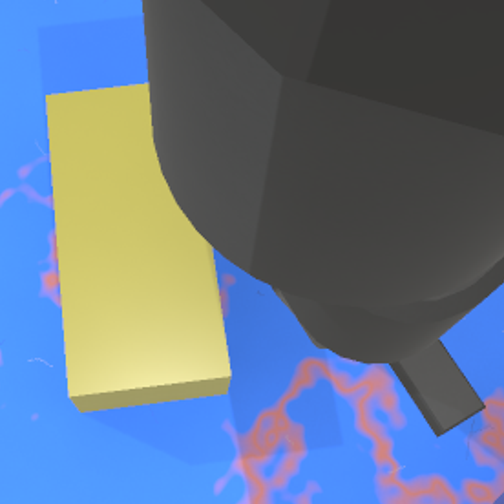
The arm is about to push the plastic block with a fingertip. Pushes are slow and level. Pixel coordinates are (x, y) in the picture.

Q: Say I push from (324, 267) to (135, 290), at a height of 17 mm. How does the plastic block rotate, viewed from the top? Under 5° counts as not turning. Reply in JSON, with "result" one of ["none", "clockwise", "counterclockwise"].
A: {"result": "clockwise"}
